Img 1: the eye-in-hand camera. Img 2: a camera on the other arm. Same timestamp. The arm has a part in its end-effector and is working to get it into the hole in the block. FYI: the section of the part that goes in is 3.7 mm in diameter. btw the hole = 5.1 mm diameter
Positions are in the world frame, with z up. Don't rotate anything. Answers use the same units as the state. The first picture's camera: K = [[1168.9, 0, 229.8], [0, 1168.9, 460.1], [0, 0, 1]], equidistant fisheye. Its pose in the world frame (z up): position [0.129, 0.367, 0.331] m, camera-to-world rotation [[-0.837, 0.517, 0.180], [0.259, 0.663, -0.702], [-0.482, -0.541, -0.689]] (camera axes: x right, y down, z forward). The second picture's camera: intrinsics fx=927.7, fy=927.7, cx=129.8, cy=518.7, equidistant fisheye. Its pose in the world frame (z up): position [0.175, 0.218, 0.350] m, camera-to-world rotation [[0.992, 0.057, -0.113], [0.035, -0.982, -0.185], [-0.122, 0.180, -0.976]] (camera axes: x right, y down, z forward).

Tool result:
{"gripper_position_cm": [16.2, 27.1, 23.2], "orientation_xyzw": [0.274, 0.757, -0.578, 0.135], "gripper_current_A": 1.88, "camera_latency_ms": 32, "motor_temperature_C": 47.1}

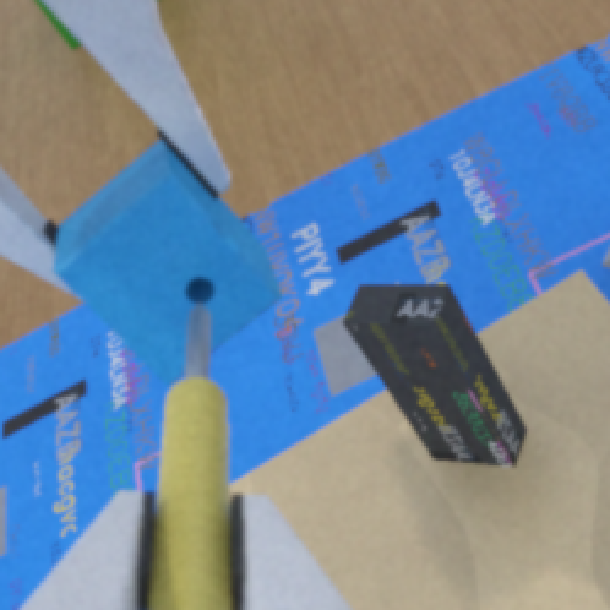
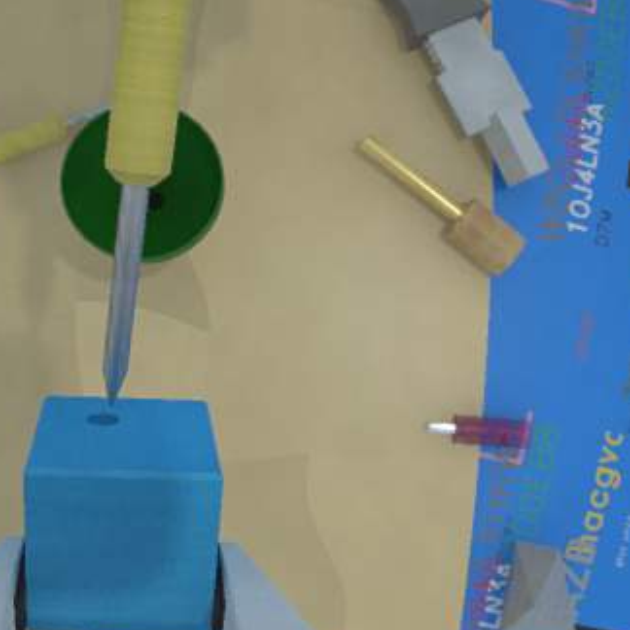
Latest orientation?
[0.274, 0.757, -0.578, 0.135]

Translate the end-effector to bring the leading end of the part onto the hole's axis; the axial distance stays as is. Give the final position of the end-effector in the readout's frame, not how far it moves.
[16.1, 27.1, 23.3]

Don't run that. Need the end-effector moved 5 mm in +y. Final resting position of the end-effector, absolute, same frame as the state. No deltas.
[16.2, 27.6, 23.2]
